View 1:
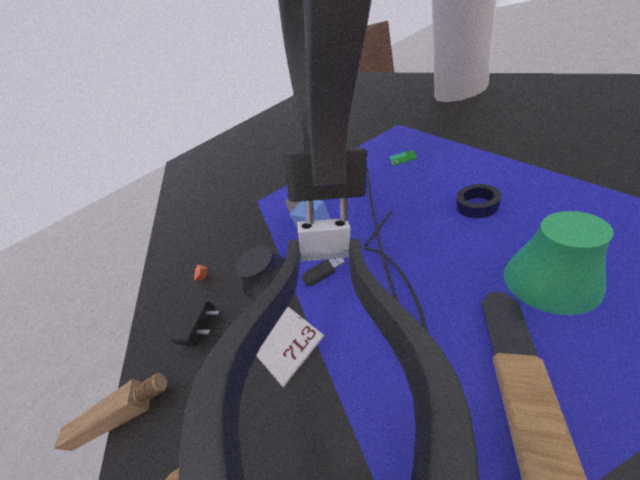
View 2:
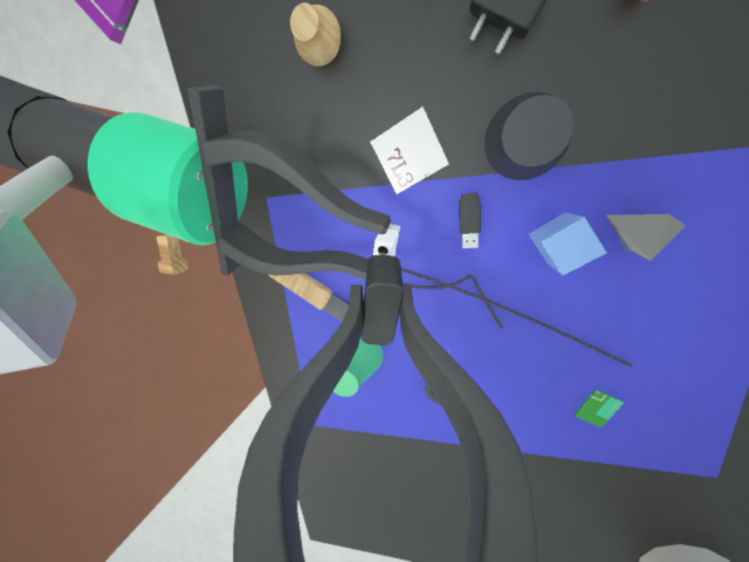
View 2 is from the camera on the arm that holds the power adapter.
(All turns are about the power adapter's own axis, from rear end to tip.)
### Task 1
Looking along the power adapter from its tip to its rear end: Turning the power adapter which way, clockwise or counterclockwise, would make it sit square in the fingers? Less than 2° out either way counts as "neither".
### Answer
clockwise
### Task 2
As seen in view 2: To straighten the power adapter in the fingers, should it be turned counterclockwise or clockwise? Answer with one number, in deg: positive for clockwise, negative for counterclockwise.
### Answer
-7
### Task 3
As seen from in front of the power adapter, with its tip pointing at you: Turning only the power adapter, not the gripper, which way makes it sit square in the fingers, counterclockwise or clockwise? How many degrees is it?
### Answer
clockwise, 7°
